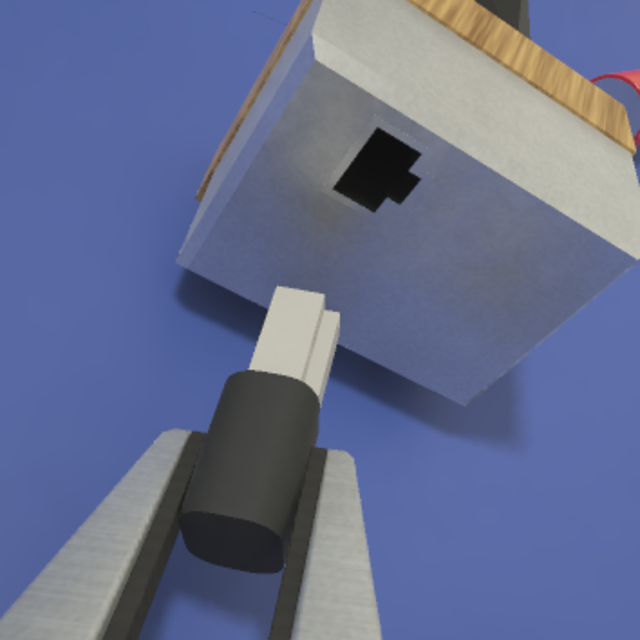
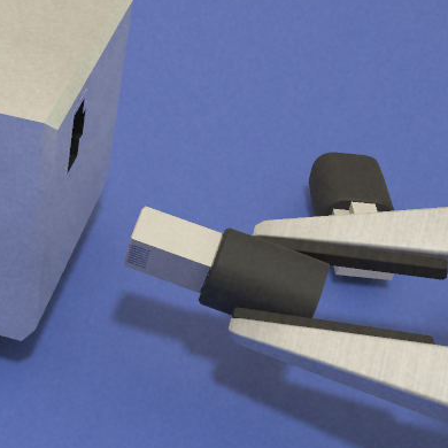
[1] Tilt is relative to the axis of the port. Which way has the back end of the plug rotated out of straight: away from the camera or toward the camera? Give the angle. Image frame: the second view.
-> Away from the camera, 4°
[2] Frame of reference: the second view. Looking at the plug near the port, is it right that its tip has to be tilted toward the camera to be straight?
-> No
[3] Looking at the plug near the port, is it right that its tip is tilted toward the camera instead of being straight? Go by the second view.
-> Yes
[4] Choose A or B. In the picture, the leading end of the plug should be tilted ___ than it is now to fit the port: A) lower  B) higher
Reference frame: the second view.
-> A
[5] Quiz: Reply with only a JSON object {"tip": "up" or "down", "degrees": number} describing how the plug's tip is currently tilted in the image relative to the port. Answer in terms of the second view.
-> {"tip": "up", "degrees": 6}
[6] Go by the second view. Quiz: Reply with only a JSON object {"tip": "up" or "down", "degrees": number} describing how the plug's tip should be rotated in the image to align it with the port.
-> {"tip": "down", "degrees": 6}
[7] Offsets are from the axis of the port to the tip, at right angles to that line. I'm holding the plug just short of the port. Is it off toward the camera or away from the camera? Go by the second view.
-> It's off away from the camera.
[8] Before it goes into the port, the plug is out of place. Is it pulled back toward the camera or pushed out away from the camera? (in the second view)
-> Pushed out
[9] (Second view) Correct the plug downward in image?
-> No
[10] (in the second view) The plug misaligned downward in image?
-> Yes
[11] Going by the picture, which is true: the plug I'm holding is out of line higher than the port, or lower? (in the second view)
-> lower
